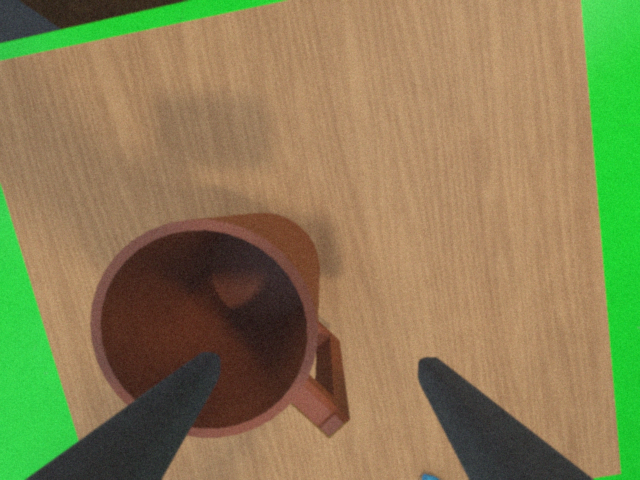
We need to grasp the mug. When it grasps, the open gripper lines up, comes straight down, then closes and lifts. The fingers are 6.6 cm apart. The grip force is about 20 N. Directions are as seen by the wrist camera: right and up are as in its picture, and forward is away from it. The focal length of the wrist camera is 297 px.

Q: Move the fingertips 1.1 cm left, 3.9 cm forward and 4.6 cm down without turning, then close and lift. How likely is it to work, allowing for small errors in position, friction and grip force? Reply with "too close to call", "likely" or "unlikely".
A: unlikely

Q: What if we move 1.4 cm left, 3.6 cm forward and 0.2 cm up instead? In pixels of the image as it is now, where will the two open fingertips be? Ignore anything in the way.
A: (216, 327) and (360, 330)

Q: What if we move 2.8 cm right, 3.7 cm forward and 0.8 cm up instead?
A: (309, 313) and (452, 316)
